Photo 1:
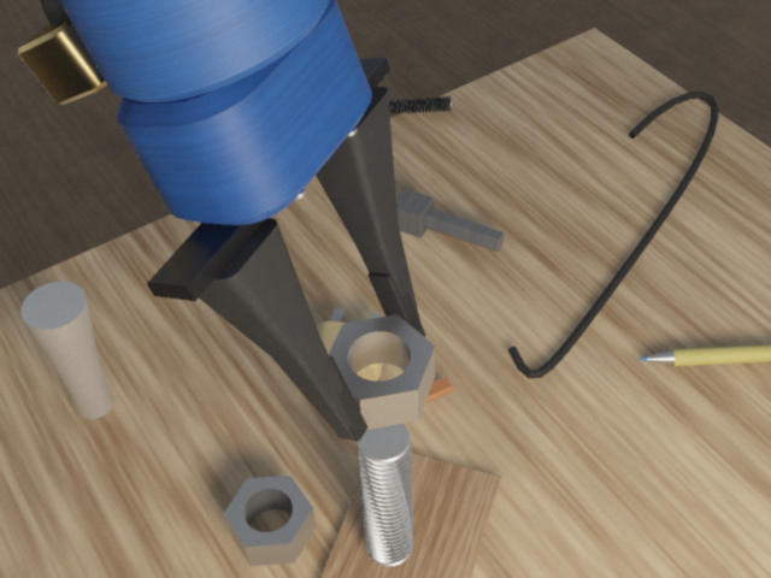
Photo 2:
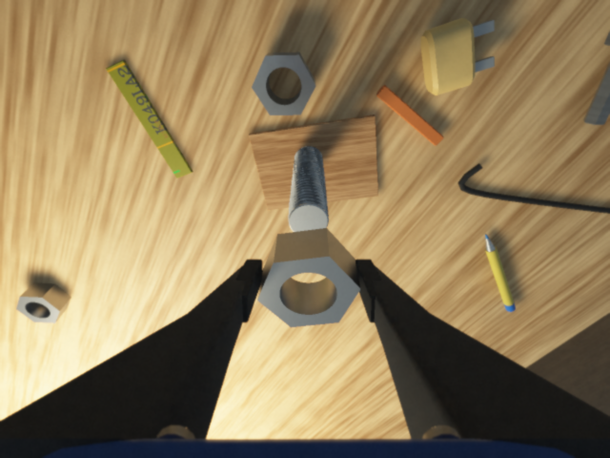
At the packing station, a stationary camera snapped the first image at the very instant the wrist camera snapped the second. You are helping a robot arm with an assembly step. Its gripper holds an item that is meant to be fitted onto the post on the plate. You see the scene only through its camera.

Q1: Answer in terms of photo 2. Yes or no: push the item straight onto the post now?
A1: Yes. It's lined up and straight, so push it straight on.
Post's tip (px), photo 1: (383, 438)
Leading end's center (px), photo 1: (381, 387)
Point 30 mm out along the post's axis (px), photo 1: (381, 397)
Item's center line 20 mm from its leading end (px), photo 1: (379, 356)
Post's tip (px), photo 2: (308, 221)
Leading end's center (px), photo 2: (308, 263)
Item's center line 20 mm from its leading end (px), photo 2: (308, 294)
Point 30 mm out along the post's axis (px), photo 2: (308, 254)
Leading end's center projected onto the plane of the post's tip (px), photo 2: (308, 222)
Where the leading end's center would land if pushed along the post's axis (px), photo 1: (383, 438)
